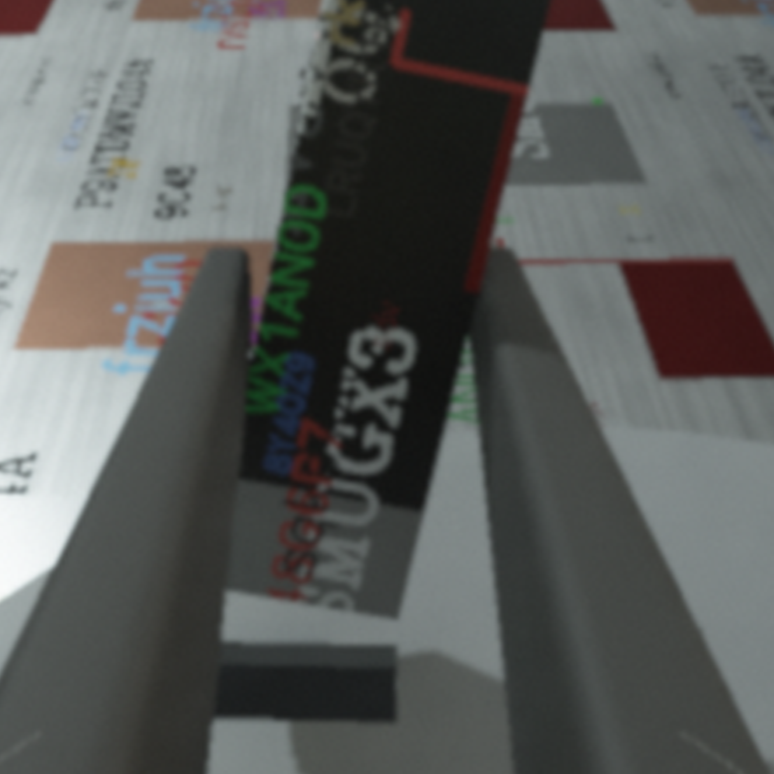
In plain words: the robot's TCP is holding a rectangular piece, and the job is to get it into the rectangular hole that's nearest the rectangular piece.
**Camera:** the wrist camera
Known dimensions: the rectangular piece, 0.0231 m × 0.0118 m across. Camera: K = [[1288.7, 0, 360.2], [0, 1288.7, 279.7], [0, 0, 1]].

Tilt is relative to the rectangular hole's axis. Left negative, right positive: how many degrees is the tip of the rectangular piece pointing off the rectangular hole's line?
-13°

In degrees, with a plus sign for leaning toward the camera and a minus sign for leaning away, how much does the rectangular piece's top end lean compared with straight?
-15°

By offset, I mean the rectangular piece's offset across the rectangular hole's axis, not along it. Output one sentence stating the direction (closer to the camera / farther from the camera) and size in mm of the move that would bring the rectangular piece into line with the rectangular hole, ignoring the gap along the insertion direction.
Move it 6.0 mm closer to the camera.

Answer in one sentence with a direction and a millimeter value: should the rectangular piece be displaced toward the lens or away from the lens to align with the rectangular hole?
It should be displaced 6.0 mm toward the lens.
